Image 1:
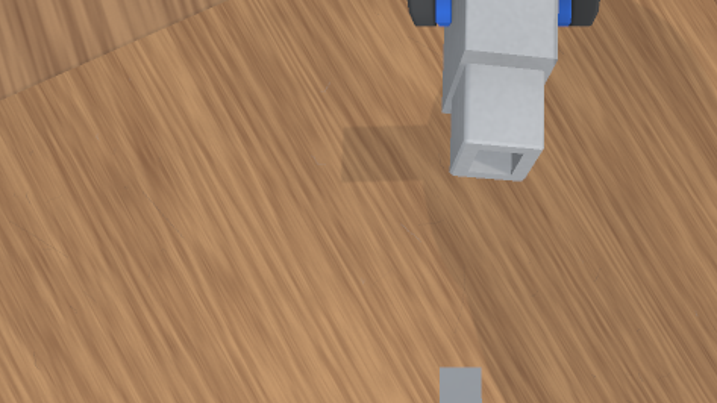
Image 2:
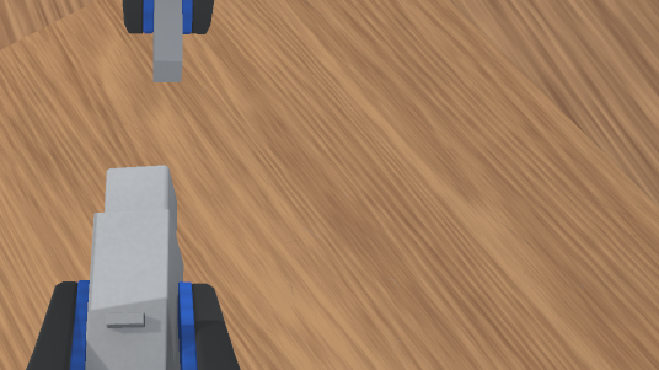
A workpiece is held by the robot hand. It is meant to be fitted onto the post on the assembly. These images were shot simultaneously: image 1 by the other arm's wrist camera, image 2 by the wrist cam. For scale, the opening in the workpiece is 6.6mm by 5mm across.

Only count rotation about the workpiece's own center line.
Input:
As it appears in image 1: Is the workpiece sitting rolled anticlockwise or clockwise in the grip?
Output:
Clockwise
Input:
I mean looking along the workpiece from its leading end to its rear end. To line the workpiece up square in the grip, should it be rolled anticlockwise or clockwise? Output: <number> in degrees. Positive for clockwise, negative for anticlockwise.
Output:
-10
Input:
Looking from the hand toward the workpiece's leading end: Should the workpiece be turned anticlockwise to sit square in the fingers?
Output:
No
